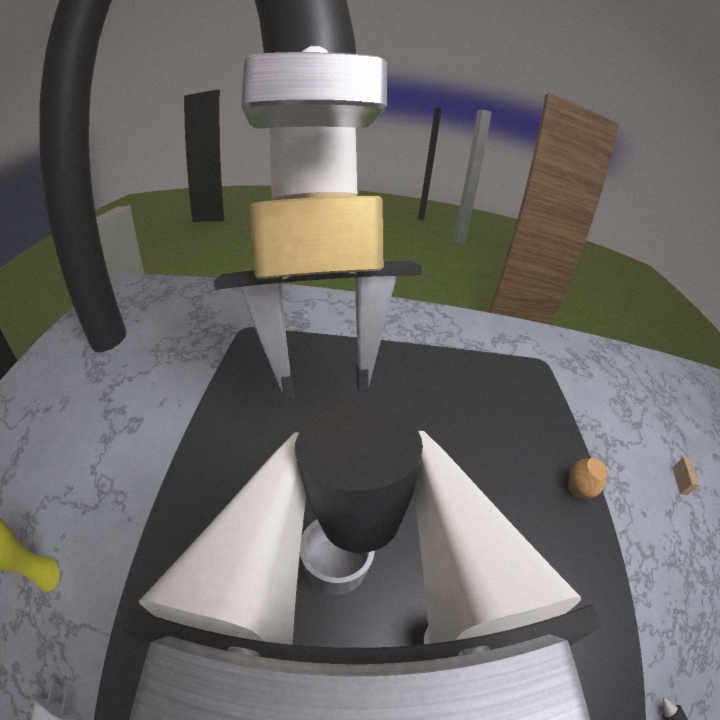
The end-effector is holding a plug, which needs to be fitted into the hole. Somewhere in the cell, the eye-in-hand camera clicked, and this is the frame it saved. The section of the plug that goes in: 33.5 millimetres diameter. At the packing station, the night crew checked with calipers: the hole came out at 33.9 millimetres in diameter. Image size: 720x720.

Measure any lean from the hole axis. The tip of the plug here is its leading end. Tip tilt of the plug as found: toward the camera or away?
As found, the tip is tilted 12.7° toward the camera.
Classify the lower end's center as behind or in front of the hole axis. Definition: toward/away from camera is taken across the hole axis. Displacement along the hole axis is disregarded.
In front
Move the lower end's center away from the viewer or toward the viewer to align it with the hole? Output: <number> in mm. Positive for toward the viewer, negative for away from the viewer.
-7
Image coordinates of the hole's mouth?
(337, 547)
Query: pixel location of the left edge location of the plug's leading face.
(322, 516)
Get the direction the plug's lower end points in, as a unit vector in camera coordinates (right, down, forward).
[0.01, 0.89, 0.46]
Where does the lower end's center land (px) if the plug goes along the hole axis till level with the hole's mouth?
(350, 562)
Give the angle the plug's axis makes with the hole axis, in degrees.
14.6 deg
